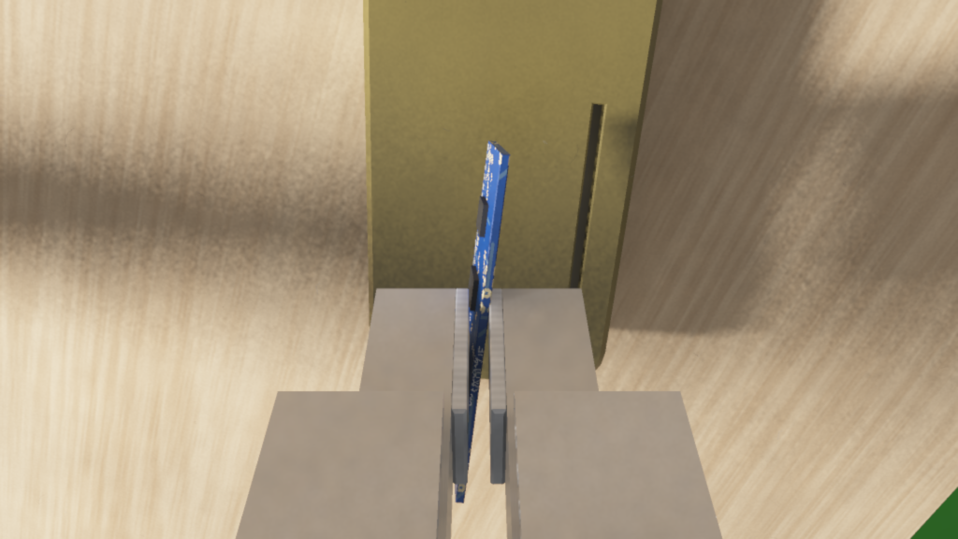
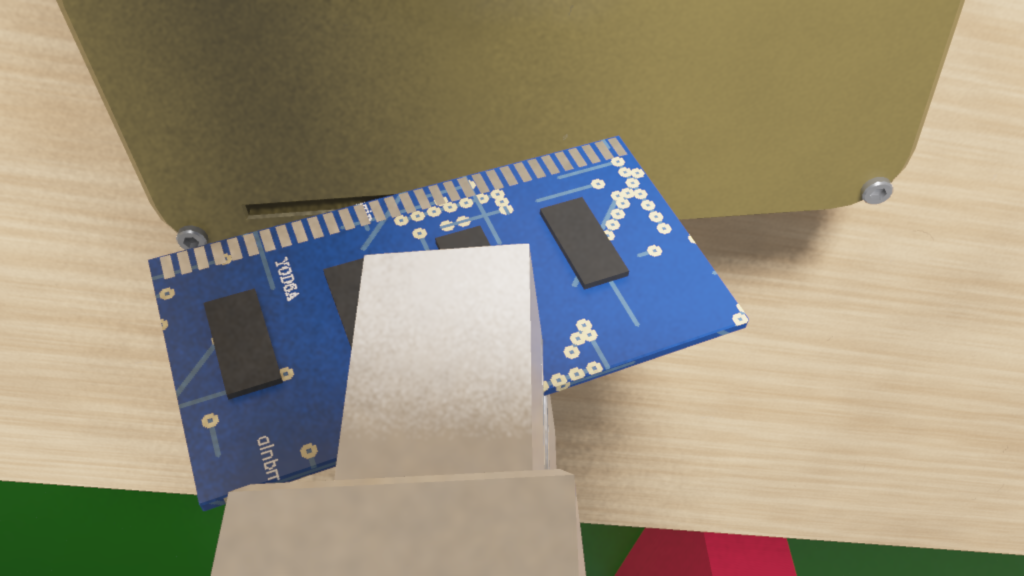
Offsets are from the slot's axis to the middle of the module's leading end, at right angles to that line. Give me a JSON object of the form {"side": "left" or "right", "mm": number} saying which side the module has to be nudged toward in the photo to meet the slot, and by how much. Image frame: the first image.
{"side": "right", "mm": 23.8}
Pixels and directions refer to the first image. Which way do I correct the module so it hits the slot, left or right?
right
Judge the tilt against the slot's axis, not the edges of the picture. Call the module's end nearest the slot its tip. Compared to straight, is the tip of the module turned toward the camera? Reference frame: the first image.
No
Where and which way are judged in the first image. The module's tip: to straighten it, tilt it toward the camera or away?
Toward, by 20°.
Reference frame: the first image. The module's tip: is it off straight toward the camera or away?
Away, by 20°.
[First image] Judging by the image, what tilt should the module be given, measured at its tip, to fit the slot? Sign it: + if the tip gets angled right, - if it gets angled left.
7°
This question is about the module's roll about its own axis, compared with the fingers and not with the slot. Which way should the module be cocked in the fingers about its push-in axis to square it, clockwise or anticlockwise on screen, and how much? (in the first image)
anticlockwise, 7°
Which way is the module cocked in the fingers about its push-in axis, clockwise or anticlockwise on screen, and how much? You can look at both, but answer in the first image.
clockwise, 7°
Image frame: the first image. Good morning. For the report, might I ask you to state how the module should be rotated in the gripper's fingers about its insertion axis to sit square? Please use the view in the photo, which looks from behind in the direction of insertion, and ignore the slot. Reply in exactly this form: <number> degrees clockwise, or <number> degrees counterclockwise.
7 degrees counterclockwise
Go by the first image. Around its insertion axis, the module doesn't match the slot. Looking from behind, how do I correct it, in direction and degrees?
Counter-clockwise by 4°
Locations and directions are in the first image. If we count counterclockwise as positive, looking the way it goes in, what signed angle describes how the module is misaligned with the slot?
-4°
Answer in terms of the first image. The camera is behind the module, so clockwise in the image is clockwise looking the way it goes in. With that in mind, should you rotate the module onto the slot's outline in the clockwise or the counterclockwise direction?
Rotate it in the counterclockwise direction.
